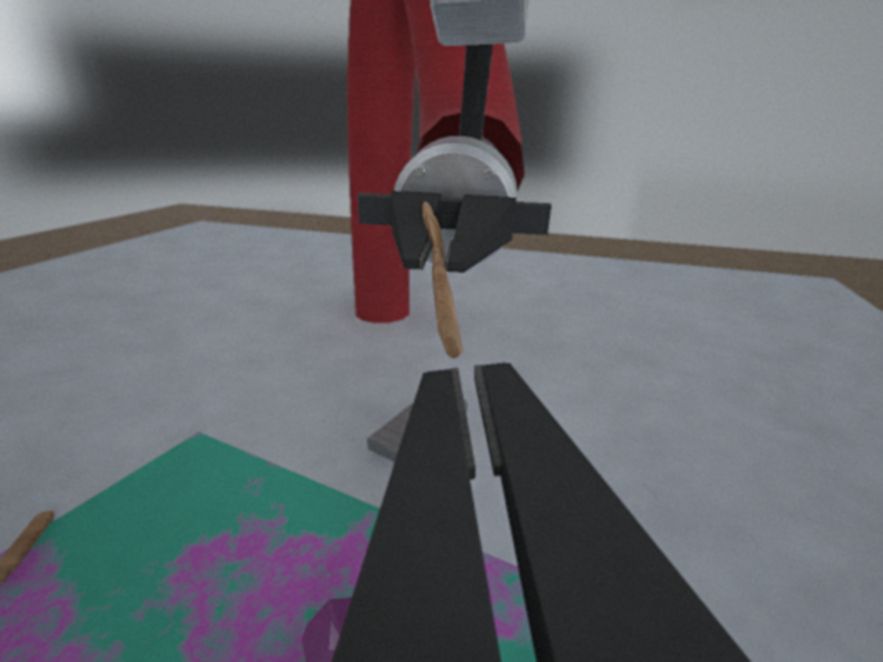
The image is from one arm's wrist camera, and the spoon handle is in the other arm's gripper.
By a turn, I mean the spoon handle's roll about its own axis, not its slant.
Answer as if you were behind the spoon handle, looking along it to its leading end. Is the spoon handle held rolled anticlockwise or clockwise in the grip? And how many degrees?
20° clockwise
